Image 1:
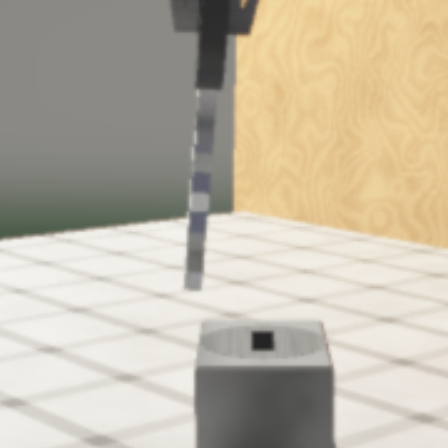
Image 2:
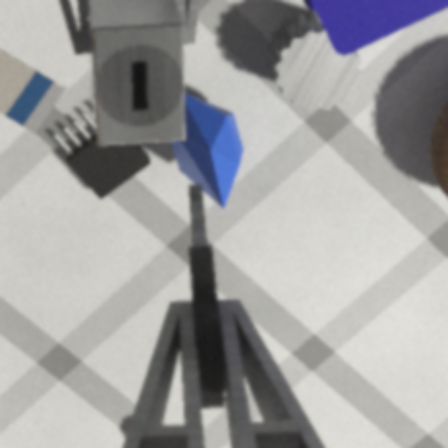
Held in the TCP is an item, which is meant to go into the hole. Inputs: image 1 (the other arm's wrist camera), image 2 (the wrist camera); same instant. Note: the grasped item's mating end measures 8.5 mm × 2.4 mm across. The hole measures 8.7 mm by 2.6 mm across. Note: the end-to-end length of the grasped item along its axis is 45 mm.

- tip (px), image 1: (192, 288)
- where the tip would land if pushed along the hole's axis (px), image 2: (194, 193)
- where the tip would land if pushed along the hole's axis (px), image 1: (192, 300)
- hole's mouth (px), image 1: (263, 341)
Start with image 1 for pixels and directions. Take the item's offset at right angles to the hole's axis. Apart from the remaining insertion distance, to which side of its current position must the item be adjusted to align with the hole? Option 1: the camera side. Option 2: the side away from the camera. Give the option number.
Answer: 1
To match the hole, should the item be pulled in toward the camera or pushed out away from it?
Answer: Pulled in
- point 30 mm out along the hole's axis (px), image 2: (156, 169)
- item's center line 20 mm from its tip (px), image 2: (201, 262)
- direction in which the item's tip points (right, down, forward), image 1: [-0.08, 1.00, 0.05]
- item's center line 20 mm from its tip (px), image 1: (204, 135)
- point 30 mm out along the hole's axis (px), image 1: (260, 76)
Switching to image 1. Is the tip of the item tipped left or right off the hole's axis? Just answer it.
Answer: left
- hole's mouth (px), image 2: (139, 86)
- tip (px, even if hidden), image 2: (195, 198)
